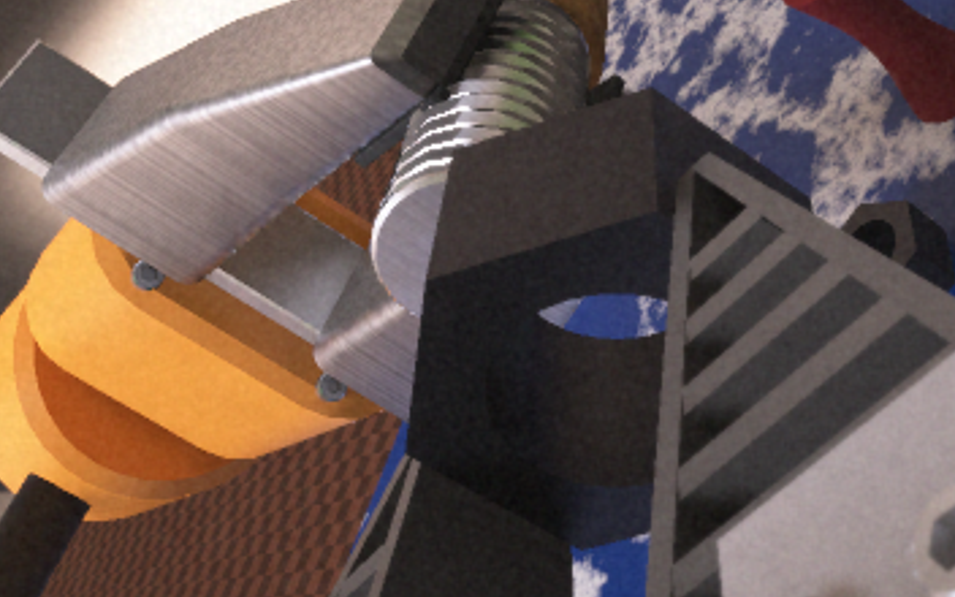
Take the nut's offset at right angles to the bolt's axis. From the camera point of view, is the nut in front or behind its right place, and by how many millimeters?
In front, 5.8 mm

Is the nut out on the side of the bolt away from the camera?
No

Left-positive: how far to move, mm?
13.7 mm

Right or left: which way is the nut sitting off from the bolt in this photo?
right

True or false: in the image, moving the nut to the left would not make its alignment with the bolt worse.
True

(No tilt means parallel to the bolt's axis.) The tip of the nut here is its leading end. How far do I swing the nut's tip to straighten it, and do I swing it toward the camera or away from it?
2°, away from the camera

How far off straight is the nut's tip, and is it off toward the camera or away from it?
2°, toward the camera

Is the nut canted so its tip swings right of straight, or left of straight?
Left

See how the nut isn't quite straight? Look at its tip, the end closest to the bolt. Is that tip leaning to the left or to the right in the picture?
Left

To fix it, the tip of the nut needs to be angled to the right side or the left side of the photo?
It needs to be angled to the right side.
